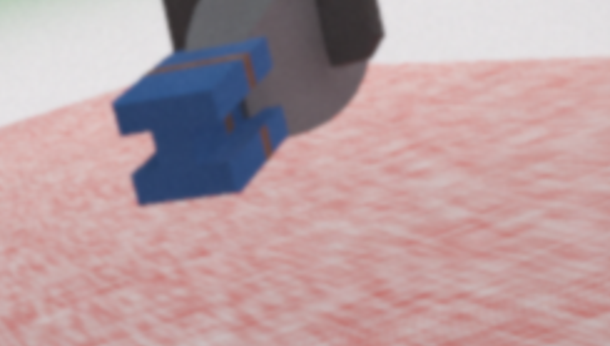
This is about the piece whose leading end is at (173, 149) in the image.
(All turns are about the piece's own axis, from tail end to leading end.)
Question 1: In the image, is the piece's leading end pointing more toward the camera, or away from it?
Toward
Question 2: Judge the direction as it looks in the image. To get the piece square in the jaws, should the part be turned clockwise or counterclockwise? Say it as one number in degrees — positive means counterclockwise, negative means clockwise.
5
